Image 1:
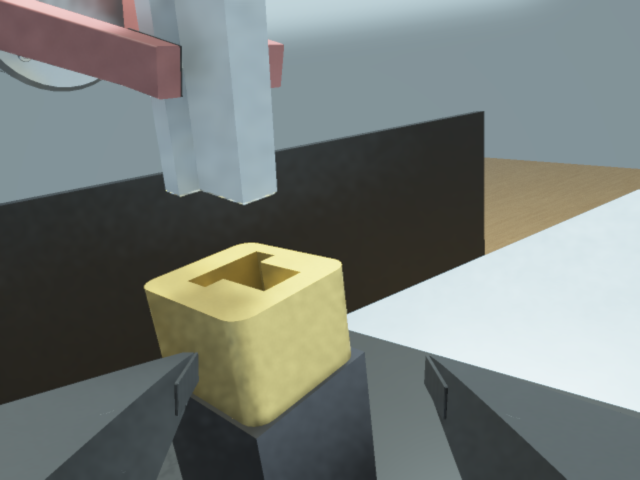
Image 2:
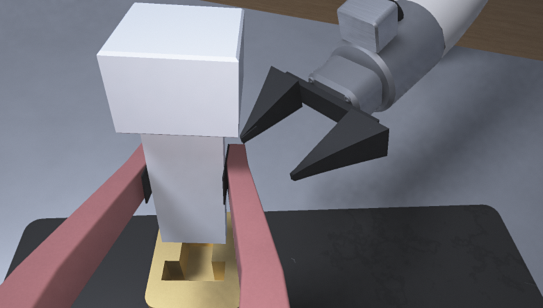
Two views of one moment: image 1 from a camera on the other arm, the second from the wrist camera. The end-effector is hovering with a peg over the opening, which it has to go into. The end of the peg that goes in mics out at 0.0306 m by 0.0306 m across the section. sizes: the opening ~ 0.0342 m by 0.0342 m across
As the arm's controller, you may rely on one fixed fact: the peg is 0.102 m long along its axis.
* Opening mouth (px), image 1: (251, 272)
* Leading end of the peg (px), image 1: (230, 190)
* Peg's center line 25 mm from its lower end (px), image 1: (222, 115)
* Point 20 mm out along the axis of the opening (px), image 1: (242, 221)
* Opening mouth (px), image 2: (196, 252)
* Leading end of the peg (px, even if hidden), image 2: (198, 219)
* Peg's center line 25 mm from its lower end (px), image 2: (195, 185)
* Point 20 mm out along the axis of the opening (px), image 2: (192, 234)
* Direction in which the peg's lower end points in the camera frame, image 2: [-0.06, 0.76, 0.65]
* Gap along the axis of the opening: 33 mm
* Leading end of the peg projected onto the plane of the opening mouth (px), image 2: (204, 249)
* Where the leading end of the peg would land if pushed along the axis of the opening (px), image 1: (246, 277)
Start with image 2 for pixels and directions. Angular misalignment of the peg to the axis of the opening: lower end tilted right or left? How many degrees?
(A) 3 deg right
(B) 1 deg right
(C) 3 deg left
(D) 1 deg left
C
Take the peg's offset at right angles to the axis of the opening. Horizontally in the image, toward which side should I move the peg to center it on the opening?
The left.
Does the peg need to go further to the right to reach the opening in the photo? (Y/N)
N
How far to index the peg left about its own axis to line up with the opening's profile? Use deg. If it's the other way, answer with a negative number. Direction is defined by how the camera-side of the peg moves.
0
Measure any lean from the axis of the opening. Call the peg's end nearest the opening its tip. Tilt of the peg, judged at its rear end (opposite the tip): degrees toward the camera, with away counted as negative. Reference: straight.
-8°
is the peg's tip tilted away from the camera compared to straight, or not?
no
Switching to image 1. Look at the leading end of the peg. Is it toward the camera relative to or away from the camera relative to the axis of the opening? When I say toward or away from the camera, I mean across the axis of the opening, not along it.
Toward
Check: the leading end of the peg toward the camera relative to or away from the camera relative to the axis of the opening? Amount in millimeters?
4 mm toward
